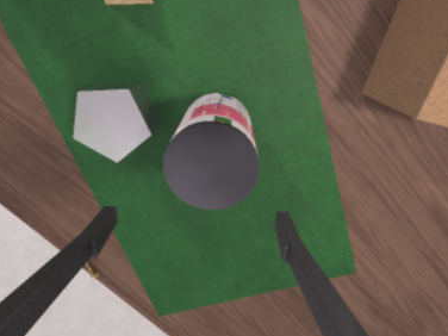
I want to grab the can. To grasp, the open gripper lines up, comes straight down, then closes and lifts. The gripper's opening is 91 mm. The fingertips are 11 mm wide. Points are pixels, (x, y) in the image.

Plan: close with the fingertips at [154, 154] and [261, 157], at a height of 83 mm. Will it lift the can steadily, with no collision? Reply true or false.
true
